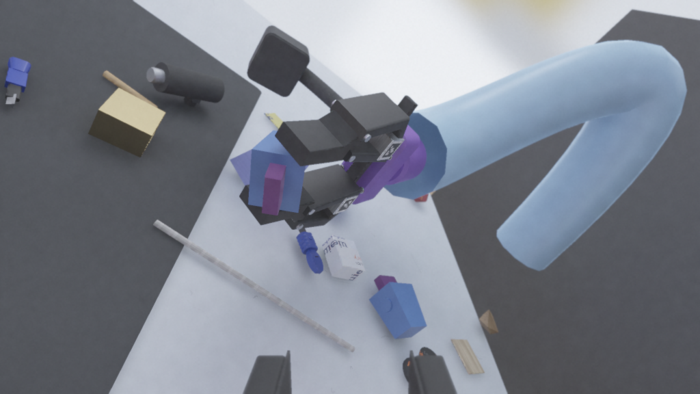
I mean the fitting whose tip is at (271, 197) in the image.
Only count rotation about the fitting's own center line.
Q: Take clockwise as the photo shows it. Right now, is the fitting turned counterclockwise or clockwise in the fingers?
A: counterclockwise
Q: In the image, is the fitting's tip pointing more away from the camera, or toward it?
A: toward
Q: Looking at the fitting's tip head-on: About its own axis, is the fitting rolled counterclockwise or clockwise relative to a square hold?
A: counterclockwise
